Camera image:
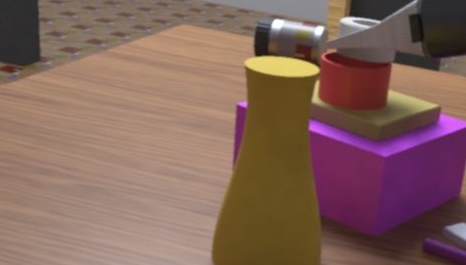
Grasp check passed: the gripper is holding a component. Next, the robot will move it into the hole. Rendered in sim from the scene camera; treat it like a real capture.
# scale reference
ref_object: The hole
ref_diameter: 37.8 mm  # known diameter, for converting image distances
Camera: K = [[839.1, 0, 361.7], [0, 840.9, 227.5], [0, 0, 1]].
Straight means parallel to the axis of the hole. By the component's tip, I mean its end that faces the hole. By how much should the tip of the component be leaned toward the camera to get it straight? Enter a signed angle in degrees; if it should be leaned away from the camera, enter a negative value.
-2°

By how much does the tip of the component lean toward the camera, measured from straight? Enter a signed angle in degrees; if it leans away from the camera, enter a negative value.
2°

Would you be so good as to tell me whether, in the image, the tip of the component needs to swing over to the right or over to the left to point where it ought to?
It needs to swing 2° over to the right.

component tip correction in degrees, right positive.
2

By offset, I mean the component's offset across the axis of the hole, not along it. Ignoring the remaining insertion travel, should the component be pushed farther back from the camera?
No.

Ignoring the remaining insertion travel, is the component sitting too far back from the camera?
Yes.

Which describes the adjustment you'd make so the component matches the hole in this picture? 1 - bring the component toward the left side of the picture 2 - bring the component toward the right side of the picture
1

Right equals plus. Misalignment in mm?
4.2 mm
